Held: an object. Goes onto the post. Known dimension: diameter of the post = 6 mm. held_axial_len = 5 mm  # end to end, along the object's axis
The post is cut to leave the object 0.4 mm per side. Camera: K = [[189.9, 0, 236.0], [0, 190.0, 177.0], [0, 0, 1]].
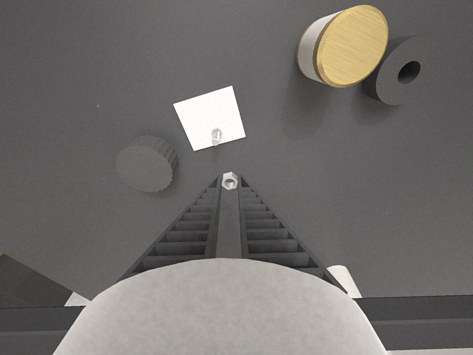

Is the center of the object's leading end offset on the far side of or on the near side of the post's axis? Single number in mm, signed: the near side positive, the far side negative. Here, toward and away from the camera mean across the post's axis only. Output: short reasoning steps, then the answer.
Leading end at [229, 178], post at [215, 142]
Gap along the axis ≈ 37.3 mm
Pushed straight on, it lands at [230, 152]
Its miss has a component of 9.0 px to the far side
Scale that way ≈ 1.14 px/mm
Offset = 9.0 / 1.14 = 7.9 mm
So: -7.9
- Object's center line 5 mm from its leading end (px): [229, 183]
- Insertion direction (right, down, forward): [-0.02, -0.56, 0.83]
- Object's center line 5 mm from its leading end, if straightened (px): [229, 183]
